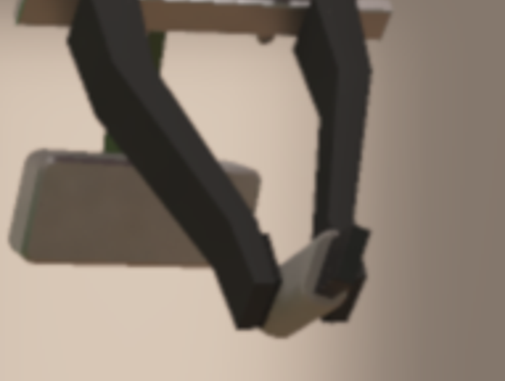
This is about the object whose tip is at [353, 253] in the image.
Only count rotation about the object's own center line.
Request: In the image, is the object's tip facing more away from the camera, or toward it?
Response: Toward
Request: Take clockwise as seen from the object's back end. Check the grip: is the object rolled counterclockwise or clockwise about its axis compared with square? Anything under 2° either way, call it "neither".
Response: Counterclockwise
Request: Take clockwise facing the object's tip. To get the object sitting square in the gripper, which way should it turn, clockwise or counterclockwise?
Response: Counterclockwise
